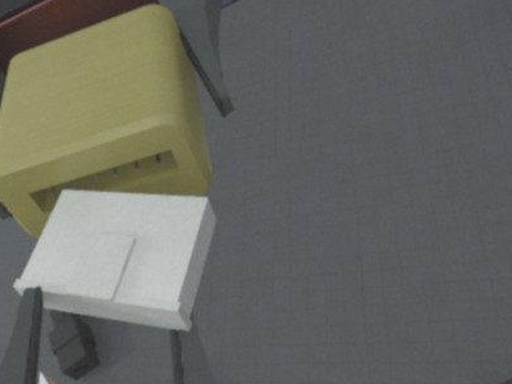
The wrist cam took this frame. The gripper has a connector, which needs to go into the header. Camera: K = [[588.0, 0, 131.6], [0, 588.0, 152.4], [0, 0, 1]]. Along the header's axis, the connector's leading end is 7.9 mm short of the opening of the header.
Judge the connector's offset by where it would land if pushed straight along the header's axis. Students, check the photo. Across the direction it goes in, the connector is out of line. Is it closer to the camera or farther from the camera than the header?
Closer

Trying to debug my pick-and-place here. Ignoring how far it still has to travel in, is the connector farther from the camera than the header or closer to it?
Closer

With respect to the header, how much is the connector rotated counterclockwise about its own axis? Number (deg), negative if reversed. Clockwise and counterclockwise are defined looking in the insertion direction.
-3

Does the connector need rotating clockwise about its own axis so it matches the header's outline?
No

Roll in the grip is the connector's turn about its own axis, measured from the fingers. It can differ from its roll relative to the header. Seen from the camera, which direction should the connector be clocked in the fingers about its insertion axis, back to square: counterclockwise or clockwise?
clockwise

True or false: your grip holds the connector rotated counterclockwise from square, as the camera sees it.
True

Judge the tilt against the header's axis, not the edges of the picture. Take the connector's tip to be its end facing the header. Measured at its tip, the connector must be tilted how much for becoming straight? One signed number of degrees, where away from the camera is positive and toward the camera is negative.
+8°

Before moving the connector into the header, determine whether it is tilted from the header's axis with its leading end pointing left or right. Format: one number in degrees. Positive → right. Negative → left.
+19

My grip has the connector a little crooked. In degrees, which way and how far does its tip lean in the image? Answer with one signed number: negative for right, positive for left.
-19°

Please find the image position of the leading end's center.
[136, 203]

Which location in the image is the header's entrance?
[104, 183]

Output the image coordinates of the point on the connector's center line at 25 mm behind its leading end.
[102, 294]

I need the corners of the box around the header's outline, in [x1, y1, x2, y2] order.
[27, 149, 182, 213]

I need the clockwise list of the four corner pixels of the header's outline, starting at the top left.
[27, 193], [170, 149], [182, 172], [44, 213]

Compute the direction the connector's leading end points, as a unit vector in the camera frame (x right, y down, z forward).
[0.31, -0.75, 0.58]

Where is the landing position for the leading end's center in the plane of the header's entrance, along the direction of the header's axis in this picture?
[135, 179]

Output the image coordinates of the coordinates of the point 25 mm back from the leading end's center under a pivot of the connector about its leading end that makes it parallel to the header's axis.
[140, 291]
